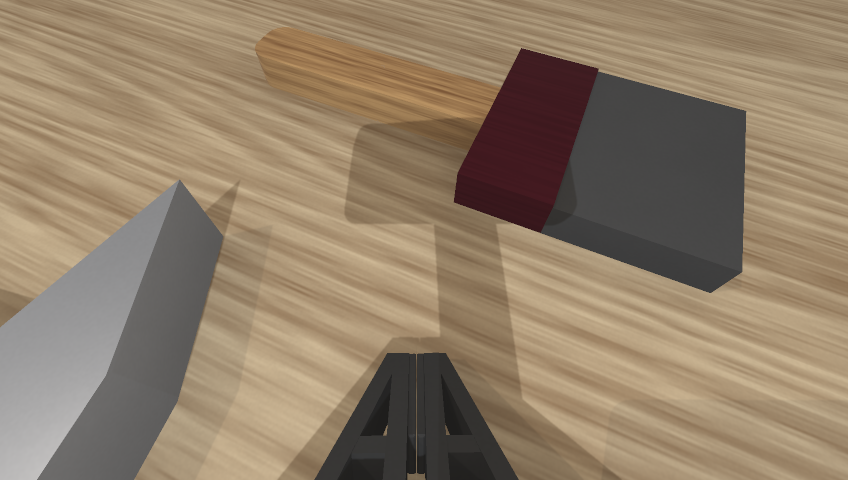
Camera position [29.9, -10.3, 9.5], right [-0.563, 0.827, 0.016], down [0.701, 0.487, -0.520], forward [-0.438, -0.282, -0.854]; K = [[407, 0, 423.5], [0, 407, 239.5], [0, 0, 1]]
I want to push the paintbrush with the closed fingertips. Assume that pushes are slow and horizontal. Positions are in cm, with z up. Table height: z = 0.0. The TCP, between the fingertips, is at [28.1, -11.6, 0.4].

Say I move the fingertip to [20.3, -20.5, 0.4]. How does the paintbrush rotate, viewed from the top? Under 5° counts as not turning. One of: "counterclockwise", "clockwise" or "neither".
clockwise

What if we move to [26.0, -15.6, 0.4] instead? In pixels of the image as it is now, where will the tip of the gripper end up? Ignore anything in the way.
[336, 220]

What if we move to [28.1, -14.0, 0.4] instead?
[332, 310]
